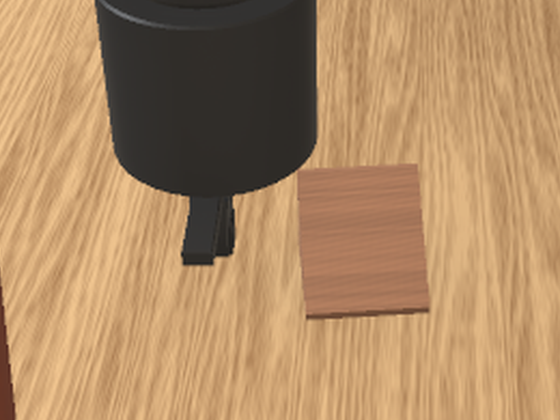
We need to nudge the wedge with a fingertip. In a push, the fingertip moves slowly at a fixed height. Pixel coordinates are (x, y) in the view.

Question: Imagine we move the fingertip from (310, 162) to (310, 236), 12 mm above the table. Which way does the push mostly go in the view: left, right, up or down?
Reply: down

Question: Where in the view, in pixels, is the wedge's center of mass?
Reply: (360, 241)

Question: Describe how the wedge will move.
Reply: It slides, and turns counterclockwise by about 45° (seen from above).
